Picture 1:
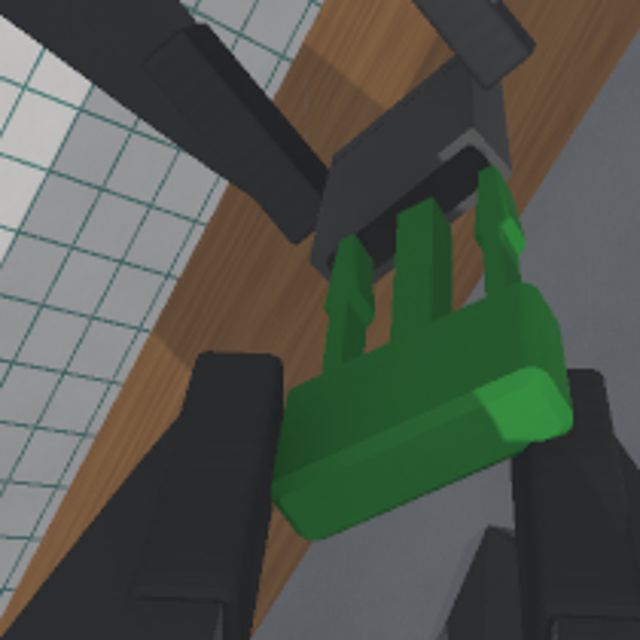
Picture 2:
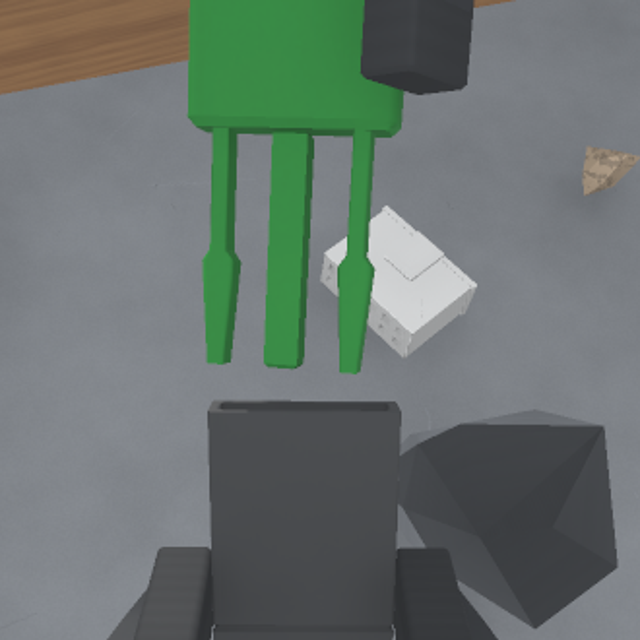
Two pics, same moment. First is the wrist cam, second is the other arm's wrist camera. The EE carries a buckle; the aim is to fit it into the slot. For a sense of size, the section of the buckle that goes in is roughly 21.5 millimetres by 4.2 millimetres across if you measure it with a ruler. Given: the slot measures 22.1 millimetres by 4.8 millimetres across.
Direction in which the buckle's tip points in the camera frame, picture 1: [0.00, -0.48, 0.88]
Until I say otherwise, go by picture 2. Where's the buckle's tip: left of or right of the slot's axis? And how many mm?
Left, 2.7 mm
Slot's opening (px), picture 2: (304, 406)
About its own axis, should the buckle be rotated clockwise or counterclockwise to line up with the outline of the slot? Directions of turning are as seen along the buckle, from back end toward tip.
Counterclockwise
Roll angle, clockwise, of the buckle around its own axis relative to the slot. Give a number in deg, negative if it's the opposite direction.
12
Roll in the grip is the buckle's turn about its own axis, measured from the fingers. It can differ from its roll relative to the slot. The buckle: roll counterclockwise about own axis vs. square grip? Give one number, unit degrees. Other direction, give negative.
32
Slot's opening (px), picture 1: (409, 217)
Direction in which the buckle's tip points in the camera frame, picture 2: [-0.05, 0.97, 0.22]
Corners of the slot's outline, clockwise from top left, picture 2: (221, 402), (388, 403), (391, 410), (217, 409)
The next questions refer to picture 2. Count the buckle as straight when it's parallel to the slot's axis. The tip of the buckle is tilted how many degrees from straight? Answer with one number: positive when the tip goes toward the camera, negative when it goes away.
+3°
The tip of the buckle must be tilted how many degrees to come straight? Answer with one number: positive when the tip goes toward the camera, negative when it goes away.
-3°
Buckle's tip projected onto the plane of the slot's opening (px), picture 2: (283, 406)
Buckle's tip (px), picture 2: (283, 367)
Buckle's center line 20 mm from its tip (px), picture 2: (290, 203)
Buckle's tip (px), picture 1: (424, 218)
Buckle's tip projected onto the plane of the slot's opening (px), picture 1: (425, 201)
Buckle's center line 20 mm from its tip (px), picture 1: (422, 313)
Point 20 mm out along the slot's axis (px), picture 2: (305, 247)
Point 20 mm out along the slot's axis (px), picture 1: (403, 294)
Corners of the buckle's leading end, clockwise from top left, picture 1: (337, 241), (495, 163), (513, 195), (357, 271)
